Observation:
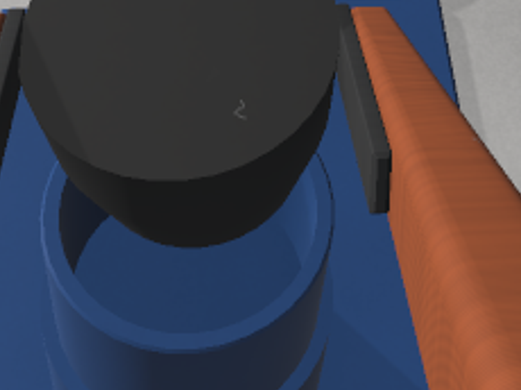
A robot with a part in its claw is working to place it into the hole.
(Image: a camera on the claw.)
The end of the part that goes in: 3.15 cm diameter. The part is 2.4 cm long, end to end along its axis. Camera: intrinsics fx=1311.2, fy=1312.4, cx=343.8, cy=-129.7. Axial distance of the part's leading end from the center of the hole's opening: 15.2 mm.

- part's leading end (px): (198, 148)
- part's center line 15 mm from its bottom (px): (187, 80)
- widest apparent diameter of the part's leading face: 213 px
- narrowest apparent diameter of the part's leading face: 186 px
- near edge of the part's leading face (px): (197, 247)
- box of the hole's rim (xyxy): [59, 97, 316, 333]
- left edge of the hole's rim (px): (59, 209)
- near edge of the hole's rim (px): (187, 333)
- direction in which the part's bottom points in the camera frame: [-0.01, 0.65, 0.76]
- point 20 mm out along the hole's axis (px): (190, 125)
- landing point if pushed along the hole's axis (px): (197, 208)
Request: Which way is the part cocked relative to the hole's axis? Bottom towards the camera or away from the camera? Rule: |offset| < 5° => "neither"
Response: neither
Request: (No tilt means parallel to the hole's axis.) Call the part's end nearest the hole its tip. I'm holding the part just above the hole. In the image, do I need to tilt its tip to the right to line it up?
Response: No
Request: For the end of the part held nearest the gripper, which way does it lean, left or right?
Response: left
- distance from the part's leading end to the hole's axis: 0.1 cm
